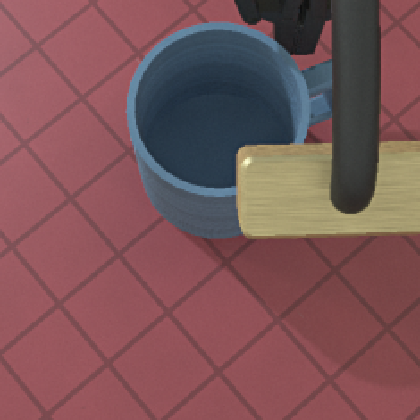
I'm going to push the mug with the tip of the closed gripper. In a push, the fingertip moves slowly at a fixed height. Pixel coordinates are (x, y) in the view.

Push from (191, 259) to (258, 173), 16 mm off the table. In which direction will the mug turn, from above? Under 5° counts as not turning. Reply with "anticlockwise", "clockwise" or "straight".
anticlockwise

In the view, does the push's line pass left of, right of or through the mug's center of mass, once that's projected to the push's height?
Right of it

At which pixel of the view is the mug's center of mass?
(229, 136)

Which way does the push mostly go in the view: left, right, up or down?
up
